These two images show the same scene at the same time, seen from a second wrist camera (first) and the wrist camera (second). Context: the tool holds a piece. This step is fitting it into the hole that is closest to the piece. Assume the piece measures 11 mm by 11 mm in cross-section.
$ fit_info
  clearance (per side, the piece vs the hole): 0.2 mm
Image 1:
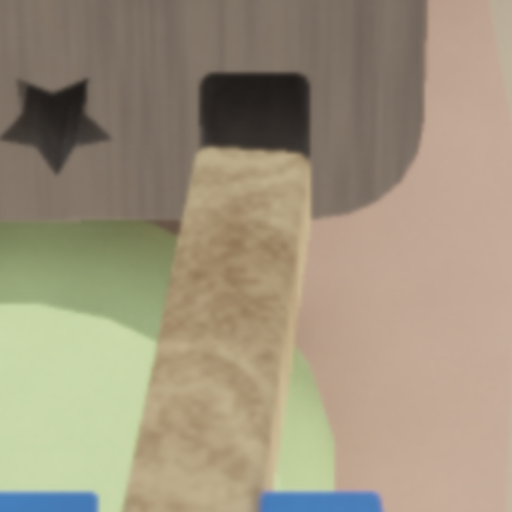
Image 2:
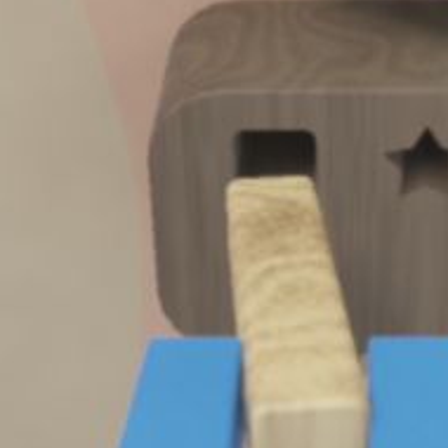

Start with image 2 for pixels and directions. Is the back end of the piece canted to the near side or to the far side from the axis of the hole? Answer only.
near side
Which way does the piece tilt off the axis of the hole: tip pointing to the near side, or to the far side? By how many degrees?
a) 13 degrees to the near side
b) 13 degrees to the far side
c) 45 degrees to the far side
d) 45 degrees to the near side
b
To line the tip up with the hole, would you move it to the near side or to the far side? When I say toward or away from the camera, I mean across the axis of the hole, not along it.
far side
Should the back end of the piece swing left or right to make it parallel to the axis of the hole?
left
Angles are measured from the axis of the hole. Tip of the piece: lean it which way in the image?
Right
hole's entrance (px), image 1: [254, 122]
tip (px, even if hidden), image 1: [253, 190]
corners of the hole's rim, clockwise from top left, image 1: [198, 71], [310, 71], [309, 170], [200, 171]
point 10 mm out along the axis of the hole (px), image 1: [255, 166]
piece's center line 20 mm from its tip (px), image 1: [228, 335]
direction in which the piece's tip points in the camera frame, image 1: [0.12, -0.60, 0.79]
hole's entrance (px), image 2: [275, 165]
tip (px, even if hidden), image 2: [271, 216]
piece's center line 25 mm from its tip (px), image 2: [284, 296]
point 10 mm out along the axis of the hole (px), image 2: [271, 206]
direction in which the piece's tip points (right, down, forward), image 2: [-0.11, -0.24, 0.96]
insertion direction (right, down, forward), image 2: [0.00, -0.45, 0.89]
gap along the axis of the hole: 13.6 mm
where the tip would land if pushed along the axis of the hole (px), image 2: [276, 161]
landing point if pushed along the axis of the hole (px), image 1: [253, 128]
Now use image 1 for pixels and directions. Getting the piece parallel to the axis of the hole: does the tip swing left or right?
left
